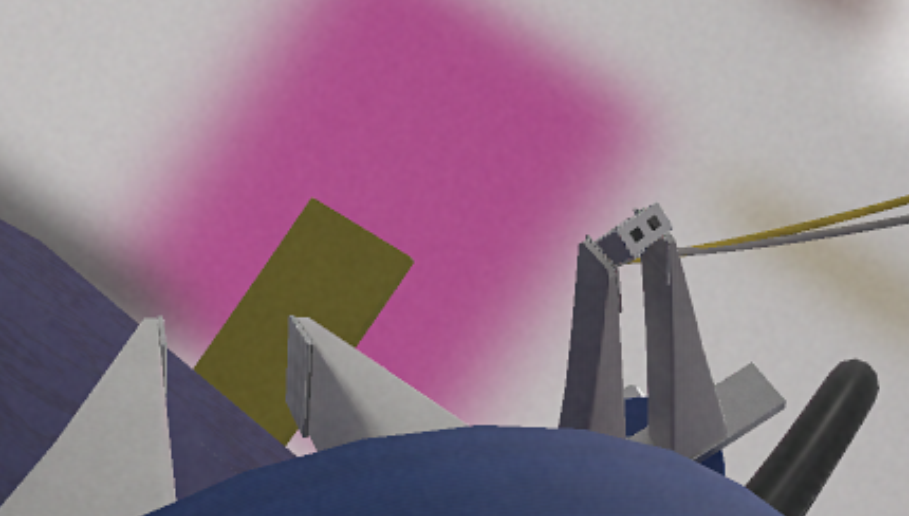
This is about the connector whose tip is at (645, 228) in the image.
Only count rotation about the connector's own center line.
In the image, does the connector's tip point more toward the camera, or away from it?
Toward
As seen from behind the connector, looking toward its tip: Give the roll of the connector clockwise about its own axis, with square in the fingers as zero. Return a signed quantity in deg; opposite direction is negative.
+5
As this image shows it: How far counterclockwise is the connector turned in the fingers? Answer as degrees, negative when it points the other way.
+5
